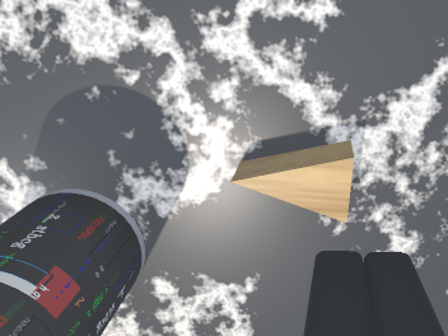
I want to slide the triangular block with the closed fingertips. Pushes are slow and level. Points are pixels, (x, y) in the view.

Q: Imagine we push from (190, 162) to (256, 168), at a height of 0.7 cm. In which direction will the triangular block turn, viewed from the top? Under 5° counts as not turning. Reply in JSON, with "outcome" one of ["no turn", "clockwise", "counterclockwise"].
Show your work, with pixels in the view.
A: In the view, it goes mostly right.
The center of mass is at (311, 177). Projected to the push's height, it's at (311, 172).
The push's line passes through the center of mass.
Pushing right, through the center of mass, slides it with almost no turn.
Answer: {"outcome": "no turn"}
